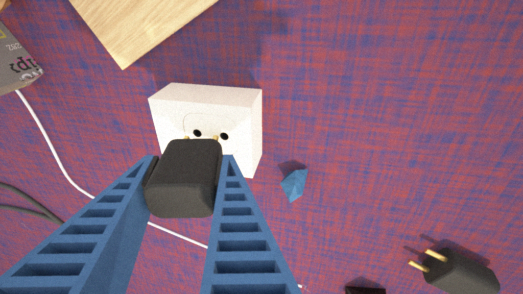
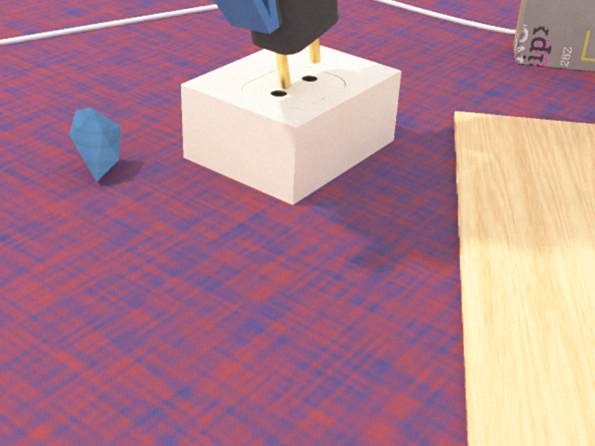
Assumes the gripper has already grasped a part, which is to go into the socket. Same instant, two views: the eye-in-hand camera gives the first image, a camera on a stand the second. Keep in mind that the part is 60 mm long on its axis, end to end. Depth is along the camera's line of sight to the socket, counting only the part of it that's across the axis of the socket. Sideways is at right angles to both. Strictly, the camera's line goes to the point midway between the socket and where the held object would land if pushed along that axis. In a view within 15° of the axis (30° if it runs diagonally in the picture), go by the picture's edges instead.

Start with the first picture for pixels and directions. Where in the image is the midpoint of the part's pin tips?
[201, 137]
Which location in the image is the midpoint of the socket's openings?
[210, 134]
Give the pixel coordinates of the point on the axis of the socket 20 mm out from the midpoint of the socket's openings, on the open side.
[198, 151]
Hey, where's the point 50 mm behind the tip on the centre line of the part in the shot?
[184, 188]
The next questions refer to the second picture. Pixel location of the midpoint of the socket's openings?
[294, 85]
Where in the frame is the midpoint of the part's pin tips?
[301, 73]
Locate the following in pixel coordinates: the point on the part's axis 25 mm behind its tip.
[294, 15]
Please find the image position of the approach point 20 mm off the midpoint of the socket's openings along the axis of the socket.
[296, 34]
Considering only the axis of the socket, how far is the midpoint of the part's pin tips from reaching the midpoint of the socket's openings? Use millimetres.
3 mm
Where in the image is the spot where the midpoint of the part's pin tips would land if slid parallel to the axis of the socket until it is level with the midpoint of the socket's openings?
[300, 80]
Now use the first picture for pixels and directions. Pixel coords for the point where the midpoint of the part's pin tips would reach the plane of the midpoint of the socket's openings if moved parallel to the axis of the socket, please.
[203, 135]
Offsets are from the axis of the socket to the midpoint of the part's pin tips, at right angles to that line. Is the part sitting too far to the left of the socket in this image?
Yes
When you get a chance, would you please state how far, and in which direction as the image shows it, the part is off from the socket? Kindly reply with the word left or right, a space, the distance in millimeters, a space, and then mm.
left 4 mm
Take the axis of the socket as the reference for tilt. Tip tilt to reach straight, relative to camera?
9° toward the camera.
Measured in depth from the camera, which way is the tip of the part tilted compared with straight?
Away from the camera
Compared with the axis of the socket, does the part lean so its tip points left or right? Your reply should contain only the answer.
left
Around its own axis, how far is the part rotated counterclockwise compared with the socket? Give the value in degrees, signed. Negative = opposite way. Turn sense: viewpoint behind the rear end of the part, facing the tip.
0
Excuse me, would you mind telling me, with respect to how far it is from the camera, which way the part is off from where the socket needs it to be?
Too far from the camera
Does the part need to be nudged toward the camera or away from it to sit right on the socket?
Toward it
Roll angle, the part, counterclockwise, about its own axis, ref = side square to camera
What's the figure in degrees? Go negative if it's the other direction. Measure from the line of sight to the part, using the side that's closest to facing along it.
23
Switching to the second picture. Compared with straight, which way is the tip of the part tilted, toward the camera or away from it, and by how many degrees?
Away from the camera, 11°
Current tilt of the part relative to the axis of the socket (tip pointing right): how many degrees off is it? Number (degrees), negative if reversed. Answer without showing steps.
8
